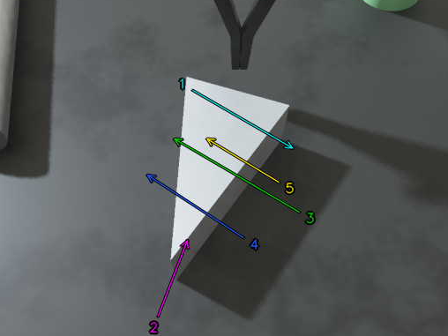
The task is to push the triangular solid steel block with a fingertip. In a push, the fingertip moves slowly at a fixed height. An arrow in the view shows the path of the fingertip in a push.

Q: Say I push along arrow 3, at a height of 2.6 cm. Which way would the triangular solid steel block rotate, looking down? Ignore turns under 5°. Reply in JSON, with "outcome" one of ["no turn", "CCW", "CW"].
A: {"outcome": "CW"}
